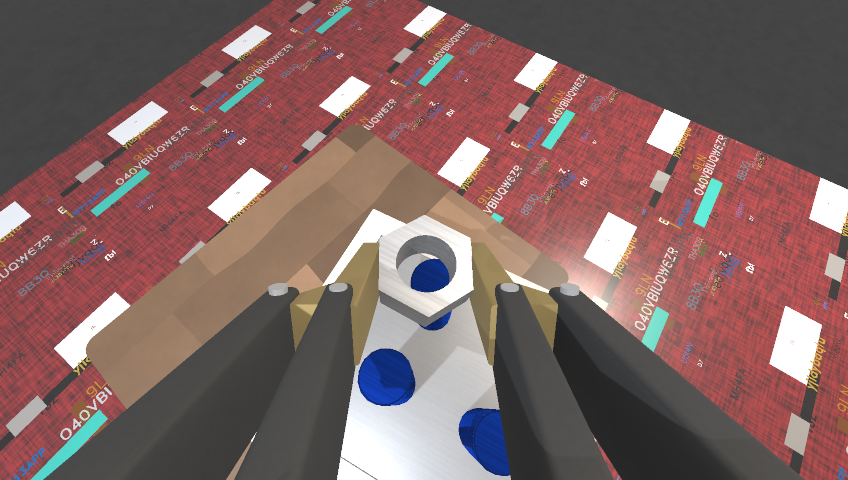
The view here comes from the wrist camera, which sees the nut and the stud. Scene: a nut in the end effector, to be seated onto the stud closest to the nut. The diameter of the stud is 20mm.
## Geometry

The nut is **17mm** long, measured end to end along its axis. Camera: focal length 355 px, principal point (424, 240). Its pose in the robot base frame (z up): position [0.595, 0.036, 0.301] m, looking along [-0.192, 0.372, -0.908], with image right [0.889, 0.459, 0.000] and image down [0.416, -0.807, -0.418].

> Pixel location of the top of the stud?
(434, 280)

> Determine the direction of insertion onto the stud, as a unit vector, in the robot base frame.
[0.00, 0.00, -1.00]

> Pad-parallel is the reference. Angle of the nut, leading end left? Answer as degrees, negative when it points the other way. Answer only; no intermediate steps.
4

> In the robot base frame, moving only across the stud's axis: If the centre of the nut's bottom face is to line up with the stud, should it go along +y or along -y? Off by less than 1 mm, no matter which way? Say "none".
+y

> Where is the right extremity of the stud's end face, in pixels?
(457, 281)

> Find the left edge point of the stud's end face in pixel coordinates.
(412, 279)

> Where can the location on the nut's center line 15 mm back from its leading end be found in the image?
(426, 264)

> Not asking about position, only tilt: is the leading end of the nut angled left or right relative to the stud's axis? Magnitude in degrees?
Left, 4°

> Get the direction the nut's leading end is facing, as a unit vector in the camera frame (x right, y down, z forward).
[-0.08, 0.41, 0.91]

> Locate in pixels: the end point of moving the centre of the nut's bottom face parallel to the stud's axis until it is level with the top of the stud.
(422, 282)

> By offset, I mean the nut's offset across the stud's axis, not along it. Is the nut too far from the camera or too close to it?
Too close to the camera, by 1.2 mm.

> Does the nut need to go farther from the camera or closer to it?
Farther from the camera, by 1.2 mm.

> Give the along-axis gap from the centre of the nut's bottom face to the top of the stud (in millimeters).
5.4 mm

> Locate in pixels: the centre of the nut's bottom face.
(422, 278)

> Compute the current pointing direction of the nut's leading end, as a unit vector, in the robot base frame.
[-0.07, -0.03, -1.00]

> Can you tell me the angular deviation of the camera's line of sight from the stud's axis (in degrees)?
18°

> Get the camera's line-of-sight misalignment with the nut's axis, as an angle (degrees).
19°
